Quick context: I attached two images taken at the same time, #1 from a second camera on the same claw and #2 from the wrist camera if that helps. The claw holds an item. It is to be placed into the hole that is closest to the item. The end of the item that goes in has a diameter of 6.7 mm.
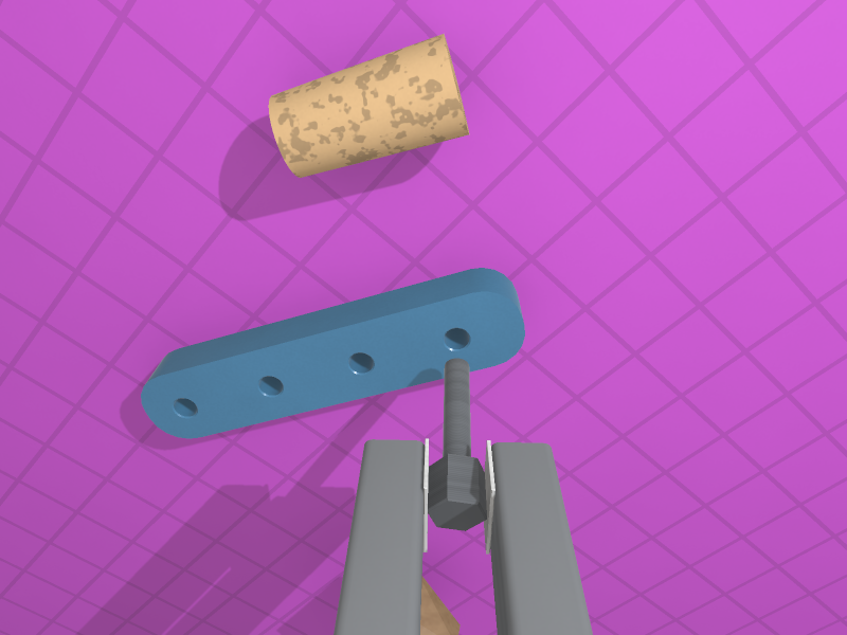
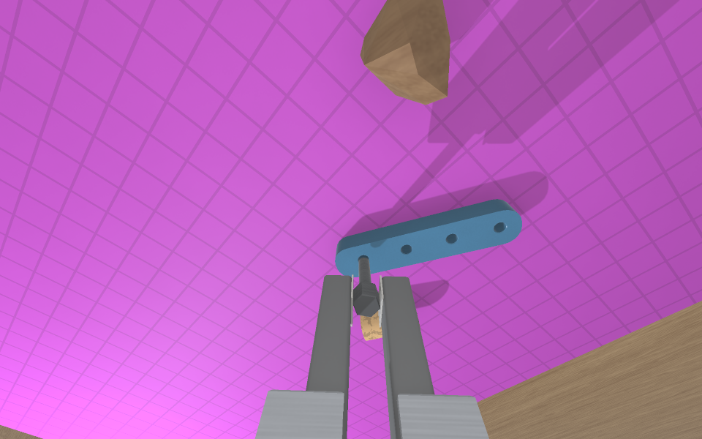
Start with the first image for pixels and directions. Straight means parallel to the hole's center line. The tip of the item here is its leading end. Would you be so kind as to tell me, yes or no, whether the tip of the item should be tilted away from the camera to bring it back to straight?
Yes

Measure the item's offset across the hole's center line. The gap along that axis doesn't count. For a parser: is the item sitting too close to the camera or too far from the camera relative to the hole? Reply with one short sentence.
It is too far from the camera.

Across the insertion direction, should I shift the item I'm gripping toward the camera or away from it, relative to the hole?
I should shift it toward the camera.
